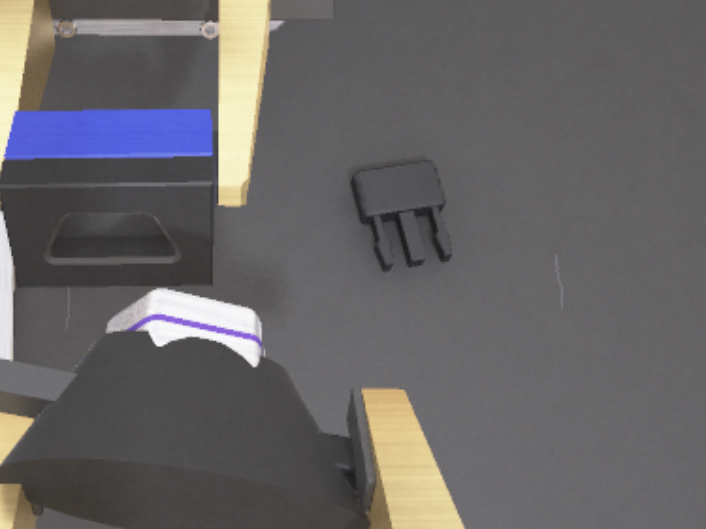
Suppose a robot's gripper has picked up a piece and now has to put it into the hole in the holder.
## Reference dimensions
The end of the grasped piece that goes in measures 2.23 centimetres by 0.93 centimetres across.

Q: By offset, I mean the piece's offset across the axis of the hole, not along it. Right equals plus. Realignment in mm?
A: -13 mm
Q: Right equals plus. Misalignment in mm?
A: 13 mm
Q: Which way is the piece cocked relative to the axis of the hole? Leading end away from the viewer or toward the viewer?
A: Toward
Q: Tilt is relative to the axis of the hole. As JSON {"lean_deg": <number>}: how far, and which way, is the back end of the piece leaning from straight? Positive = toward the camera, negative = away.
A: {"lean_deg": -7}
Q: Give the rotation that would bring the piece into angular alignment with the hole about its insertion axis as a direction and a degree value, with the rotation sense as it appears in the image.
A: anticlockwise 19 deg
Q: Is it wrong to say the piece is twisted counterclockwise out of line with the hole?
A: Yes
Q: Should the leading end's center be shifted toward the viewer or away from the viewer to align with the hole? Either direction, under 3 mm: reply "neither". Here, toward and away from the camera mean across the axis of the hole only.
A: Away
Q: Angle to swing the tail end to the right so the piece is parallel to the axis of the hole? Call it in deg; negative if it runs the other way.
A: 1
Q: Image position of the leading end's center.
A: x=196, y=319
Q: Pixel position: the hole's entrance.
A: x=110, y=239
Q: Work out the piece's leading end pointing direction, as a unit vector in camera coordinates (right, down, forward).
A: [0.01, -0.81, 0.59]
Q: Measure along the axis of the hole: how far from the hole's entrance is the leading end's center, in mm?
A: 37 mm
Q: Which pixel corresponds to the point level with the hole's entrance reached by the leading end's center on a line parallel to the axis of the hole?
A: x=195, y=158
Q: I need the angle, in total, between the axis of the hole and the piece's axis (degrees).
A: 7
